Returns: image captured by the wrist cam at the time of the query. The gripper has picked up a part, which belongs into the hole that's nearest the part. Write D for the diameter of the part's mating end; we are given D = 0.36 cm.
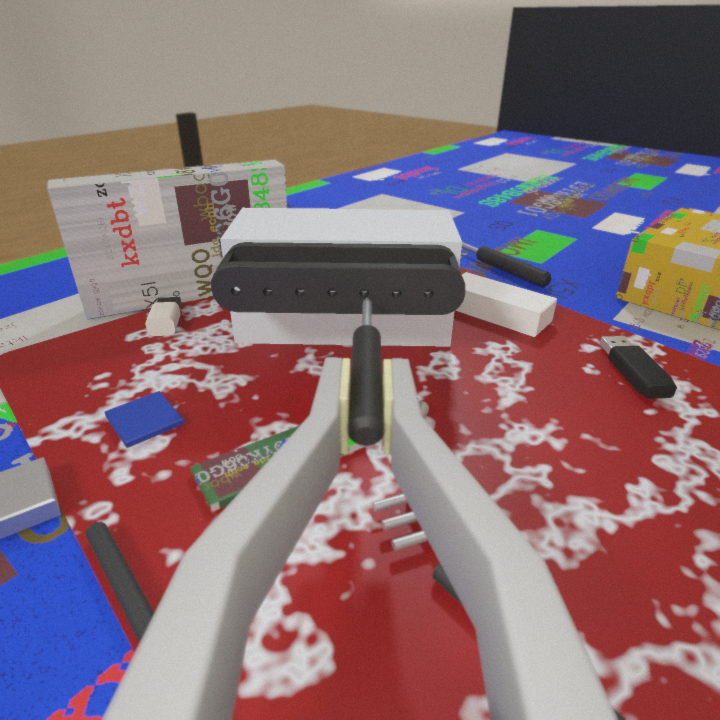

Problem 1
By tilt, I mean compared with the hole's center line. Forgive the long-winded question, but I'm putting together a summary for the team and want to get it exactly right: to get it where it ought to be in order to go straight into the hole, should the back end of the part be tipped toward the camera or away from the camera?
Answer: Away

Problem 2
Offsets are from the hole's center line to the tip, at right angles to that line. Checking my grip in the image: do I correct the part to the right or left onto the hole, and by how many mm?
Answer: Left, 1.2 mm

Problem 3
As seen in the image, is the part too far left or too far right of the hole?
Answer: Too far right

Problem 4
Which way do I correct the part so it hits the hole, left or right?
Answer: left
